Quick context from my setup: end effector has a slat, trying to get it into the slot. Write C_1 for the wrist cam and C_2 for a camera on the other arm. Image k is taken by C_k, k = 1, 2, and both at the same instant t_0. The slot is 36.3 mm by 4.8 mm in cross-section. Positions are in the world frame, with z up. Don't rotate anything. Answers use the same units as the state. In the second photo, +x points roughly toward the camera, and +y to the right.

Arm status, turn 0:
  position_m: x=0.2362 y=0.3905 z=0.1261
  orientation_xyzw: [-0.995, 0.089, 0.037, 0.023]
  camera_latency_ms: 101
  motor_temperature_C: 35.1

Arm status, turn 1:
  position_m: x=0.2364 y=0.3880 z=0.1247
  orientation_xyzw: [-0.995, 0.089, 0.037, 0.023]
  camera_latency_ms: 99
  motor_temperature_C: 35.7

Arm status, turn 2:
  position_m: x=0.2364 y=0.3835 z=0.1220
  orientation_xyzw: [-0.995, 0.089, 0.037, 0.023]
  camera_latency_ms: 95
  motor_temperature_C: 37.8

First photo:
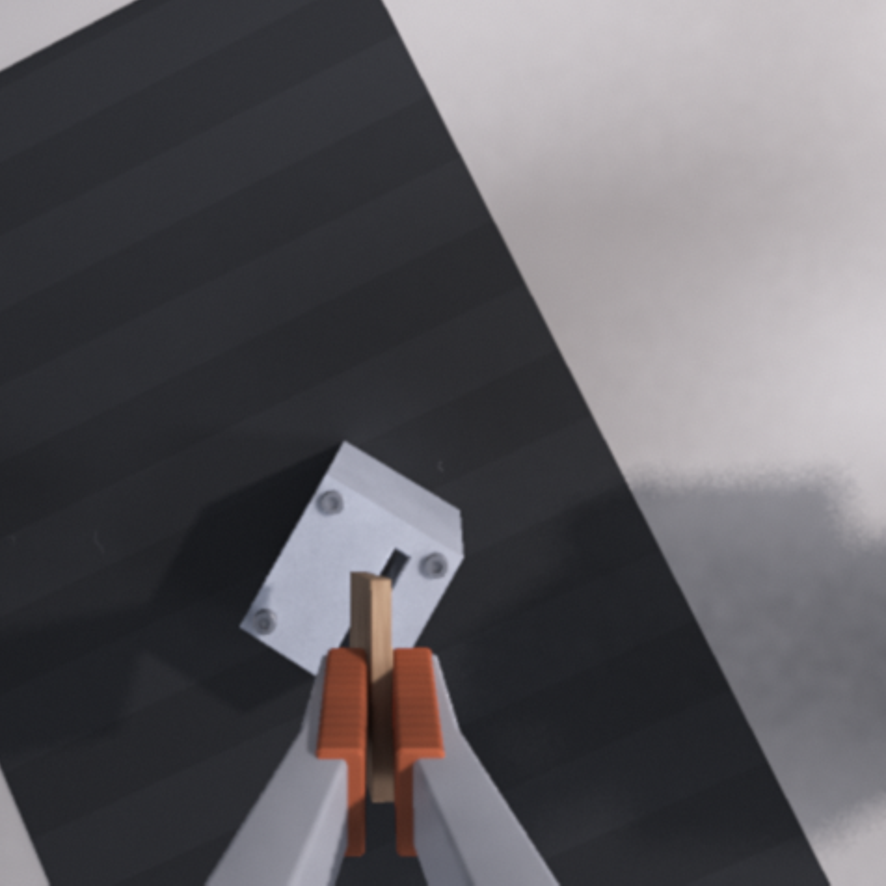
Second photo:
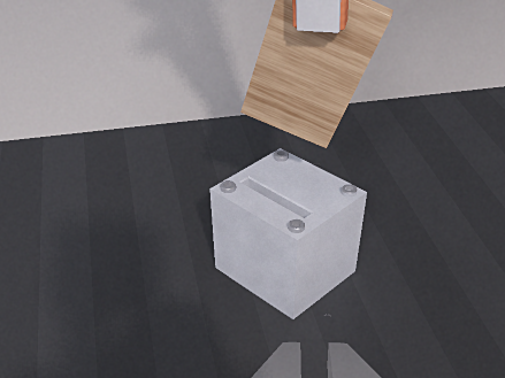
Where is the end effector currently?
x=0.2364 y=0.3835 z=0.1220
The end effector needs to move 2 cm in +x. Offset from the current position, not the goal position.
x=0.0200 y=0.0000 z=0.0000
